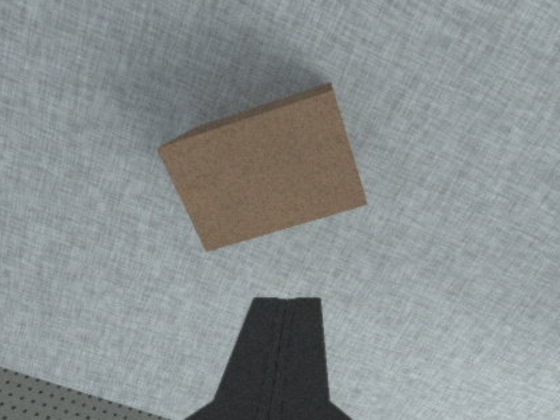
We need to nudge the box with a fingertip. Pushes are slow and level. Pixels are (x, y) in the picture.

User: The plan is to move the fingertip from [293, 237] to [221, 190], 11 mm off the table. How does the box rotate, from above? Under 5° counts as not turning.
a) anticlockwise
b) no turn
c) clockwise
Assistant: c
